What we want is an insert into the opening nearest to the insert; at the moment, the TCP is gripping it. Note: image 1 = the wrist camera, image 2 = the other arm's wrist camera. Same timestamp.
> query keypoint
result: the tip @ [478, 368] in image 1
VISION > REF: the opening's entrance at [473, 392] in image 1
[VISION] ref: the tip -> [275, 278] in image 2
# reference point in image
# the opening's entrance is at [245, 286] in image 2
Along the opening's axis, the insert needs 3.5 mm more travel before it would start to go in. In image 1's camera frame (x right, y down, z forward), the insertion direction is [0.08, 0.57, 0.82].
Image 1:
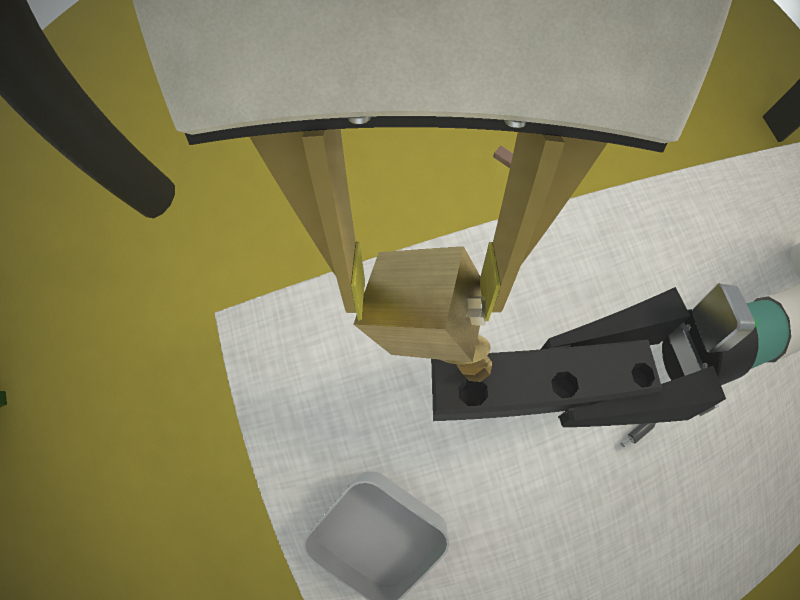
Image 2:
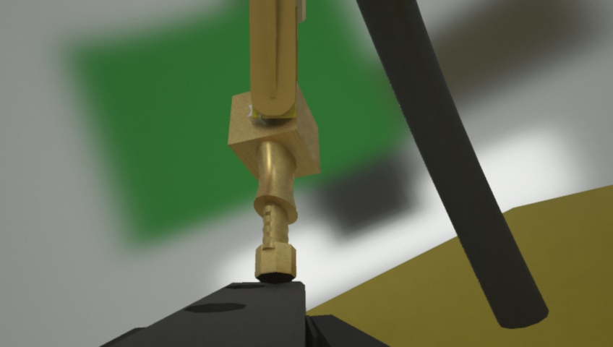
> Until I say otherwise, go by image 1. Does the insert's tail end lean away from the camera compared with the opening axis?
No

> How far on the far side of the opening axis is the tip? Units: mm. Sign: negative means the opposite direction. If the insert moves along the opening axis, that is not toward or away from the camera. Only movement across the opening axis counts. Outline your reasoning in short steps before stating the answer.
Image 1: tip at [478, 368], opening at [473, 392]
Image 2: tip at [275, 278], opening at [245, 286]
Let g be the gap along the axis, d the offset away from image 1's camera, and s the offset to the right in image 1
s ≈ -0.4 mm
In image 1 it looks 14.1 mm out along the axis: 0.35 g + 0.94 d = 14.1
In image 2 it looks 2.9 mm out along the axis: 1.0 g - 0.04 d - 0.09 s = 2.9
Solving: g = 3.4 mm, d = 13.7 mm
Answer: 13.7
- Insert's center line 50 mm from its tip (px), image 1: [447, 332]
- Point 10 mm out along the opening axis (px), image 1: [474, 386]
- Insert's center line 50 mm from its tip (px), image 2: [276, 177]
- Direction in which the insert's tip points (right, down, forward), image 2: [0.03, 0.85, -0.53]
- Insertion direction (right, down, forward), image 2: [0.02, 0.98, -0.18]
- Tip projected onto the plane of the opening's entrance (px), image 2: [275, 286]
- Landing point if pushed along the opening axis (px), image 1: [477, 370]

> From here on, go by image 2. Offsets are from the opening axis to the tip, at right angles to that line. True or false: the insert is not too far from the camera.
True

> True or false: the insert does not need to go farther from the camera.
False
